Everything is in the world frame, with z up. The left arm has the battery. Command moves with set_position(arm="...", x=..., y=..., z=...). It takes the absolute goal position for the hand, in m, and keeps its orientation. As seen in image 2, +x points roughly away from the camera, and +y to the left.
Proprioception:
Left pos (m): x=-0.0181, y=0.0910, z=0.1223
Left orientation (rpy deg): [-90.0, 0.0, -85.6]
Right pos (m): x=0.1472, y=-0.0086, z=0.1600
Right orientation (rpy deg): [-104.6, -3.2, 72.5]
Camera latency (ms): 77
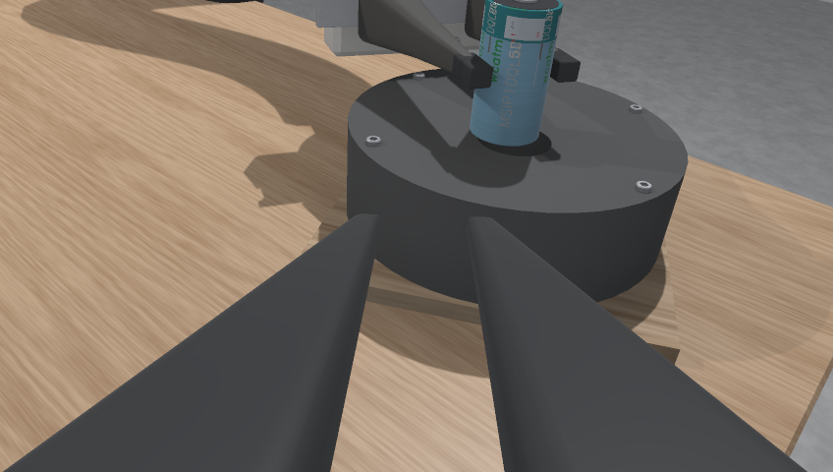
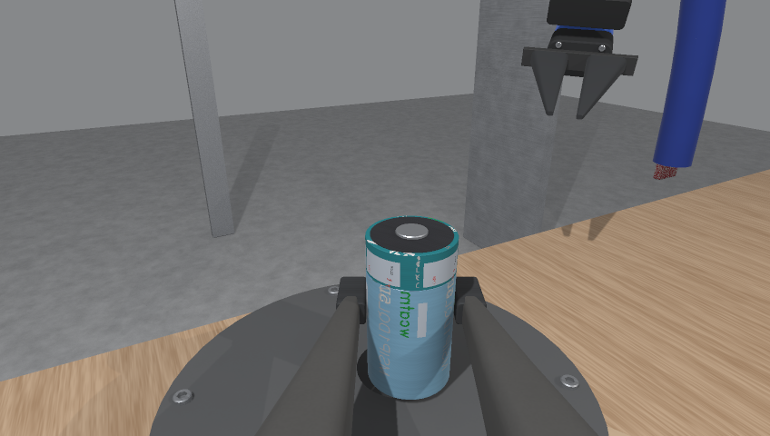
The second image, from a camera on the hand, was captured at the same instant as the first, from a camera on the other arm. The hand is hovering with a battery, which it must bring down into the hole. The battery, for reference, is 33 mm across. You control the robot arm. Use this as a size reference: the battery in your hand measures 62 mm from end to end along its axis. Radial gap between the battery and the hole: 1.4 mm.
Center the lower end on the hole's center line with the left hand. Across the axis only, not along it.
set_position(arm="left", x=-0.0136, y=0.0947, z=0.1223)
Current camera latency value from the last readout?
77 ms
